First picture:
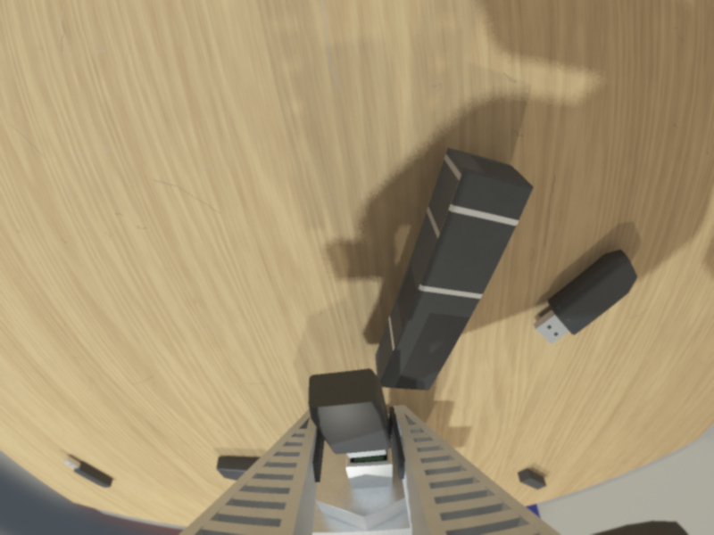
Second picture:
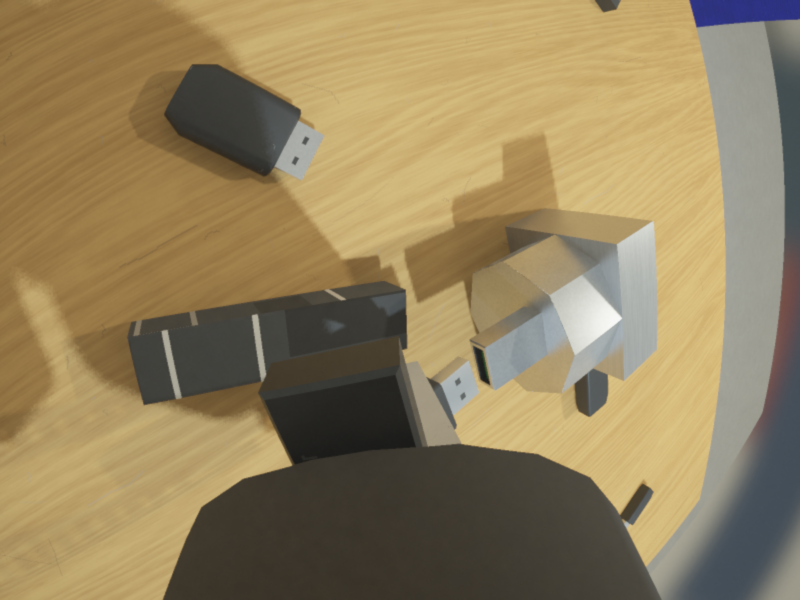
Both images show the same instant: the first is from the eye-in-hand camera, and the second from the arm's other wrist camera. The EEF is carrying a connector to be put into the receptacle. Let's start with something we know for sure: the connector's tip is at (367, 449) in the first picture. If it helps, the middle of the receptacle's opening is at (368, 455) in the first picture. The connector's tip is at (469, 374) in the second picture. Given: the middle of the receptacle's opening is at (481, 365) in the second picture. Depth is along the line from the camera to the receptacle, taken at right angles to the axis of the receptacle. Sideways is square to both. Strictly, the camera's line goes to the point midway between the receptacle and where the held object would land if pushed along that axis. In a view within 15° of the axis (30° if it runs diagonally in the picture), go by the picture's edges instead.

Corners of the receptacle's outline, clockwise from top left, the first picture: (349, 450), (386, 447), (388, 460), (349, 463)
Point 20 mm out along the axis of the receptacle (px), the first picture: (365, 427)
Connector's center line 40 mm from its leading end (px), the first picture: (344, 395)
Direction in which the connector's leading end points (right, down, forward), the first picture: [0.15, 0.72, 0.68]
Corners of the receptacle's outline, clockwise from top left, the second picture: (472, 344), (483, 350), (490, 386), (480, 380)
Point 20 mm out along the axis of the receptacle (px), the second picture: (424, 401)
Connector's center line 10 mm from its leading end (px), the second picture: (443, 395)
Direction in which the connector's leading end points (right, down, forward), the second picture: [0.74, -0.51, 0.43]
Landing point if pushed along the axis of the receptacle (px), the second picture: (481, 366)
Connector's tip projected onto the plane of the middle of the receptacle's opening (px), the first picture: (367, 455)
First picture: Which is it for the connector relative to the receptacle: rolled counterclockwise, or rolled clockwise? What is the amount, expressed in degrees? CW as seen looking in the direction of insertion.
0°
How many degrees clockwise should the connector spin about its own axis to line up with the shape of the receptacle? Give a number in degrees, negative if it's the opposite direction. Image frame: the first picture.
0
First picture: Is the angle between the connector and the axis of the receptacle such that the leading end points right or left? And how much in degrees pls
Right, 5°
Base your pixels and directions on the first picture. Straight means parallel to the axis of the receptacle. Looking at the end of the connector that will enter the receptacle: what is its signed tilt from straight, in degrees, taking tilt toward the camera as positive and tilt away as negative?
-6°
